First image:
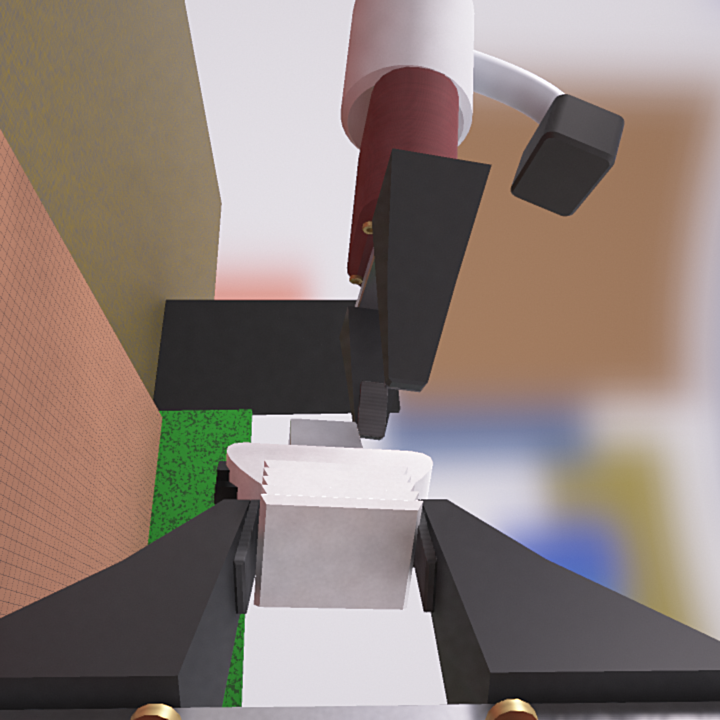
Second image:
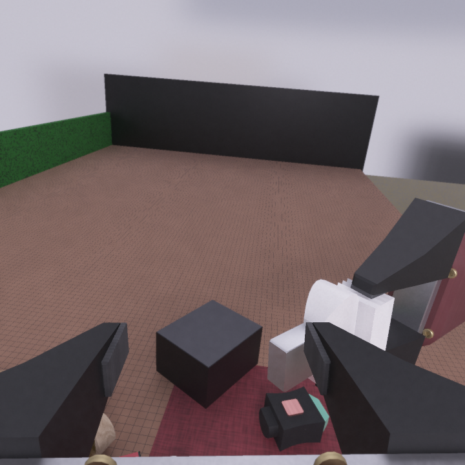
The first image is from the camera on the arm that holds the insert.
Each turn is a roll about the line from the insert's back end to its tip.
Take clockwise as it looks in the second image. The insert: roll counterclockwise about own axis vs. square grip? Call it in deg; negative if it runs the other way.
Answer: 5
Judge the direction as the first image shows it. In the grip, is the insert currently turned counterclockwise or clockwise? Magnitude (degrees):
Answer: 5 degrees clockwise
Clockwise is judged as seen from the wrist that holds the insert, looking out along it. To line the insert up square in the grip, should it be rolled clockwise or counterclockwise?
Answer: Counterclockwise
